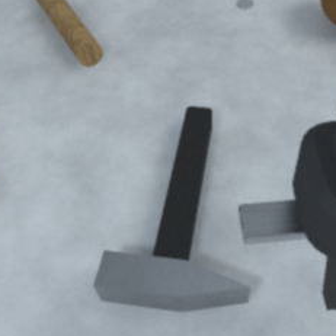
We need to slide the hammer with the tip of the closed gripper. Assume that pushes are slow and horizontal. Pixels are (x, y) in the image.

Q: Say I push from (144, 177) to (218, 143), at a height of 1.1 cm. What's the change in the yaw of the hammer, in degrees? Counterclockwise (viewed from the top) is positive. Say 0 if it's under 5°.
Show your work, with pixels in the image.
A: In the image, it goes mostly right.
The center of mass is at (162, 272).
The push's line passes above the center of mass.
Pushing right, above the center of mass, turns it clockwise.
Answer: -18
